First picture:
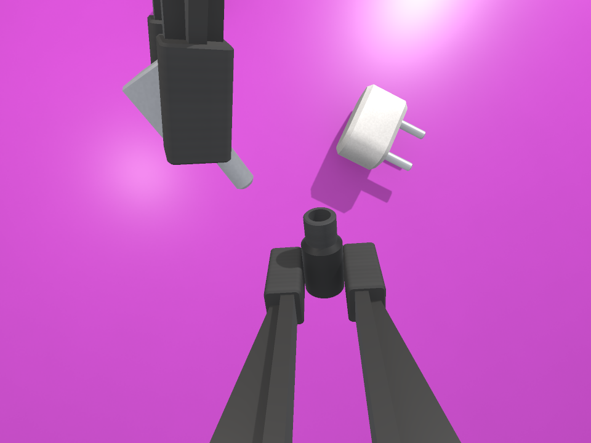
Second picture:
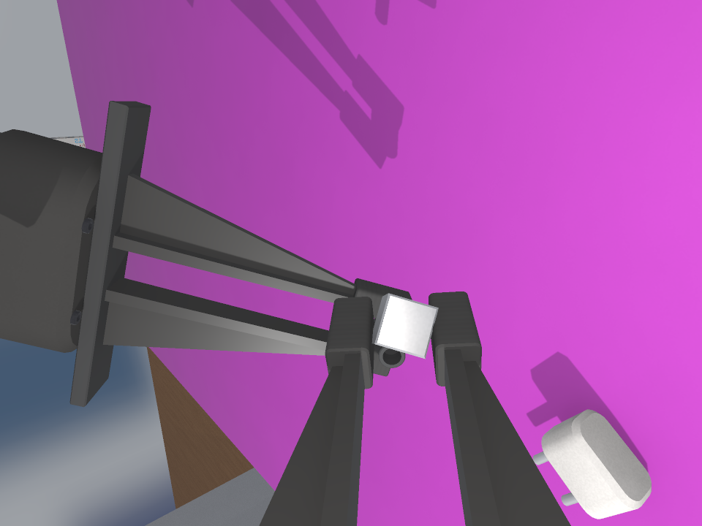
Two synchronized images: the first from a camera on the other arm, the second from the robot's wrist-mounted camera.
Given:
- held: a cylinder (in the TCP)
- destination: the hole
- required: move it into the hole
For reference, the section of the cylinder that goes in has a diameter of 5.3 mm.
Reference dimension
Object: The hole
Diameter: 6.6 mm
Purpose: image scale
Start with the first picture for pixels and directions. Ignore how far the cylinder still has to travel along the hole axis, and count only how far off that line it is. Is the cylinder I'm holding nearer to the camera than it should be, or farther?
It's nearer than it should be.
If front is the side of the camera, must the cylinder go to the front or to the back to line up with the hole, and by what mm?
To the back, 5.9 mm.
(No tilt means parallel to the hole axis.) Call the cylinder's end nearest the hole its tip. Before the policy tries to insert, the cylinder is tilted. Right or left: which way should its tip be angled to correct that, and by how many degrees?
Left, 26 degrees
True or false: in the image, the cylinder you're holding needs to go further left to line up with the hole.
False
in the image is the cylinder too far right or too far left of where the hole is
too far left
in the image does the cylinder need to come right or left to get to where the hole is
right
